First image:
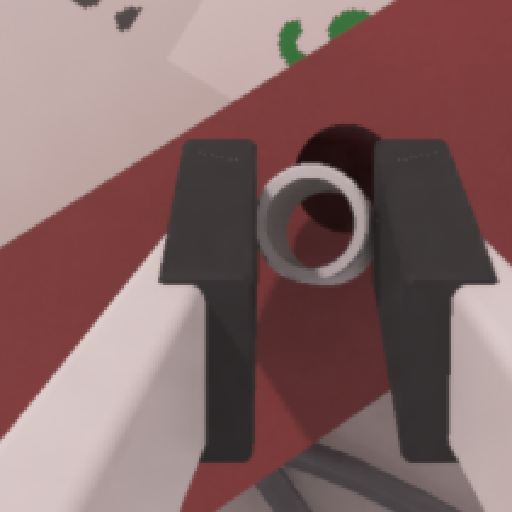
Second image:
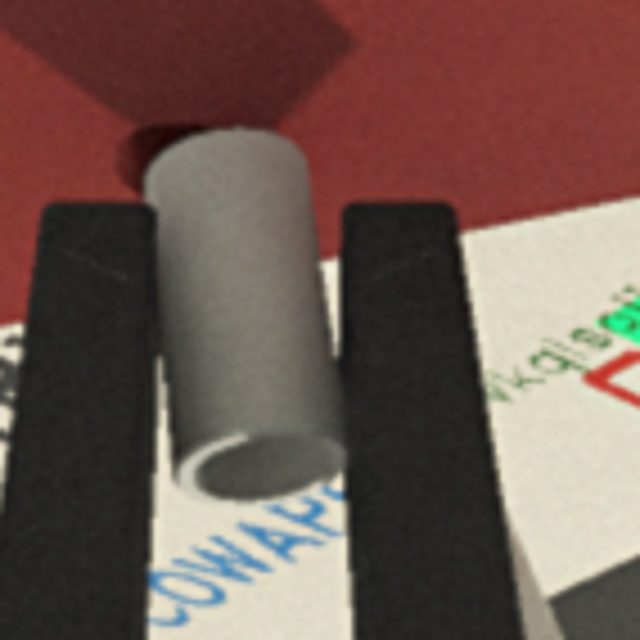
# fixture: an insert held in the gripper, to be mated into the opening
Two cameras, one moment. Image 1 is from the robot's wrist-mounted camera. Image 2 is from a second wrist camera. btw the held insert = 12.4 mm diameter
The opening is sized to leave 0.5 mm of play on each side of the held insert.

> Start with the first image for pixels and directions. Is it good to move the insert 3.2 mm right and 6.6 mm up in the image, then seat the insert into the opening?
Not yet. Swing the insert's back end 14° right, pivoting on its tip. Then make that move, and push it straight in.
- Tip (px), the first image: (327, 232)
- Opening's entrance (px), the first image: (346, 178)
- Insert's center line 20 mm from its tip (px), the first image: (312, 224)
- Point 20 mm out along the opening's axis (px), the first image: (380, 165)
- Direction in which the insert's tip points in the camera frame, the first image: [0.11, 0.20, 0.97]
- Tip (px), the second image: (226, 175)
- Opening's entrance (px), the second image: (194, 171)
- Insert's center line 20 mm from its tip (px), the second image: (258, 432)
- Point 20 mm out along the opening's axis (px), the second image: (151, 412)
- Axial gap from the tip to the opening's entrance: 4.1 mm
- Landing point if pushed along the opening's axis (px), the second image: (234, 128)
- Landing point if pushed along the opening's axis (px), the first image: (321, 233)
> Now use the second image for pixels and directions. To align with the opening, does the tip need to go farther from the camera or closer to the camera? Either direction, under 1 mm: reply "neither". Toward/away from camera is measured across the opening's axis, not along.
Farther
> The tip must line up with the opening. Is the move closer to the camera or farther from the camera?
Farther
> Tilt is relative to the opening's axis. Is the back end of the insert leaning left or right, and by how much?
Right, 14°
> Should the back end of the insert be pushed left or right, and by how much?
Left, 14°
